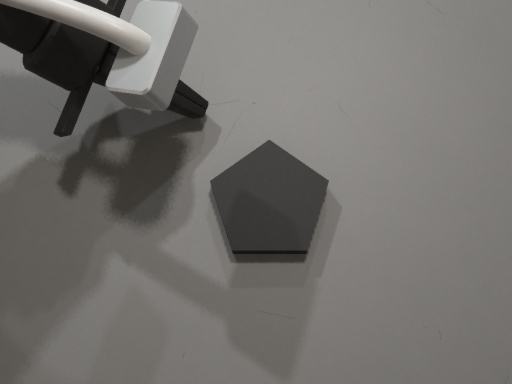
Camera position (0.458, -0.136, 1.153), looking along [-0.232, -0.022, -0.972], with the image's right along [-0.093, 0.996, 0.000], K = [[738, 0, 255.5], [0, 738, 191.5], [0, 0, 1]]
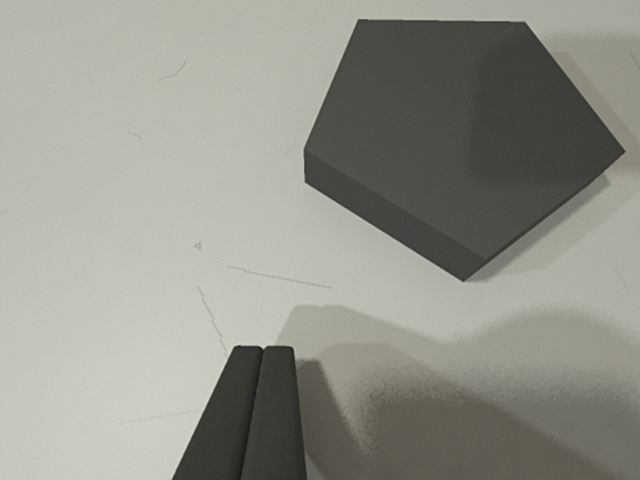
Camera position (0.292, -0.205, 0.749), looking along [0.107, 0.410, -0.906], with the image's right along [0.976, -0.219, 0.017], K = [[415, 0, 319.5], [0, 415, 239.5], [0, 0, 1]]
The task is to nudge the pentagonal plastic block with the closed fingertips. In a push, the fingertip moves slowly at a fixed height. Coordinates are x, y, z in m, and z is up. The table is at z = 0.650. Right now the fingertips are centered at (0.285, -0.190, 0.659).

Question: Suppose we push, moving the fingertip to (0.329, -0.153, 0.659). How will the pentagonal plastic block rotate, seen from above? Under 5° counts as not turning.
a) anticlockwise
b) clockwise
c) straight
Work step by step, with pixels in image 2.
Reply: The push goes from (265, 369) to (411, 183).
In image 2, it goes mostly up.
The center of mass is at (449, 128).
The push's line passes through the center of mass.
Pushing up, through the center of mass, slides it with almost no turn.
Answer: c
